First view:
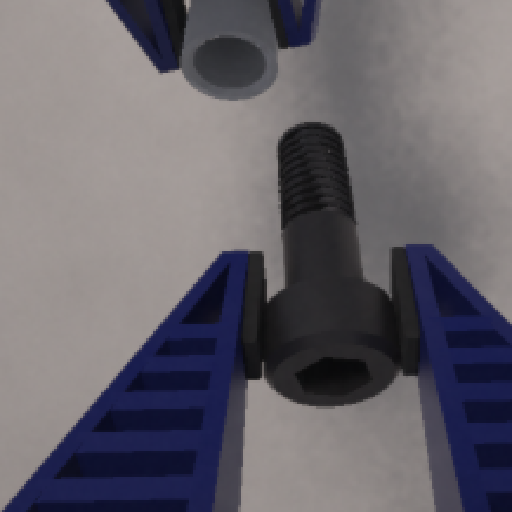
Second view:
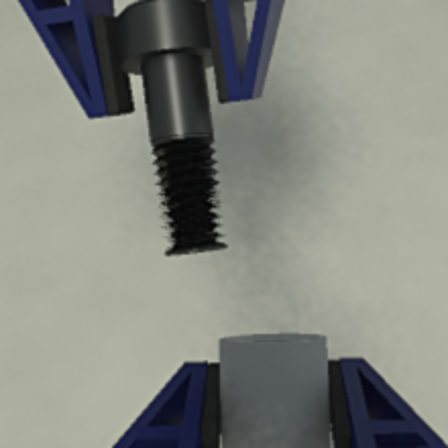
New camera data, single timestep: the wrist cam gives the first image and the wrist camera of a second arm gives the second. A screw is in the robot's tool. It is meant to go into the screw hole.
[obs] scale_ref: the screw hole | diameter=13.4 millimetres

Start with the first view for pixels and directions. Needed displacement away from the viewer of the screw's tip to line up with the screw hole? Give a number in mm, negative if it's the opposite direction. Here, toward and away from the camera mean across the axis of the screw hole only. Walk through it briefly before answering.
The first view: tip at (310, 144), screw hole at (229, 67)
The second view: tip at (196, 252), screw hole at (272, 337)
Let g be the gap along the axis, d the offset away from the first view's camera, and s the offset to the right in the first view
s ≈ 15.1 mm
In the first view it looks 12.0 mm out along the axis: 0.7 g + 0.71 d - 0.05 s = 12.0
In the second view it looks 15.6 mm out along the axis: 1.0 g + 0.08 d + 0.03 s = 15.6
Solving: g = 14.9 mm, d = 3.3 mm
So: -3.3
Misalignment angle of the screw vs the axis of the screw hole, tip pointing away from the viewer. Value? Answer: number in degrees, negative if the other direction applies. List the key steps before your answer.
Tip at (310, 144)
30 mm back along its center line: (325, 288)
If it were straight, that would be at (310, 300)
The difference has a component of 11.0 px toward the viewer
At about 3.41 px/mm, that's 11.0 / 3.41 = 3.2 mm
Its back end leans asin(3.2 / 30) = 6° that way, so its tip points away from the viewer
So: 6
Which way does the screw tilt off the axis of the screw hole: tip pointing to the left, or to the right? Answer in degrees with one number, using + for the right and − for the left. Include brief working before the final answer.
Tip at (310, 144)
30 mm back along its center line: (325, 288)
If it were straight, that would be at (310, 300)
The difference has a component of 12.8 px to the right
At about 6.83 px/mm, that's 12.8 / 6.83 = 1.9 mm
Its back end leans asin(1.9 / 30) = 4° that way, so its tip points to the left
So: -4
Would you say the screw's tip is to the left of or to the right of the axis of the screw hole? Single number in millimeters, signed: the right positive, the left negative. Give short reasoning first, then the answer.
Tip at (310, 144), screw hole at (229, 67)
Gap along the axis ≈ 14.9 mm
Pushed straight in, it lands at (310, 83)
Its miss has a component of 81.8 px to the right
Scale that way ≈ 5.41 px/mm
Offset = 81.8 / 5.41 = 15.1 mm
So: 15.1
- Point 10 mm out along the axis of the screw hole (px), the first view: (225, 107)
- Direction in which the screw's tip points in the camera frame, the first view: [-0.06, -0.67, 0.74]
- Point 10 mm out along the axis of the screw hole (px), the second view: (270, 277)
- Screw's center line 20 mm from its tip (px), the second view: (182, 142)
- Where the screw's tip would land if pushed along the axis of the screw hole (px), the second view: (198, 336)
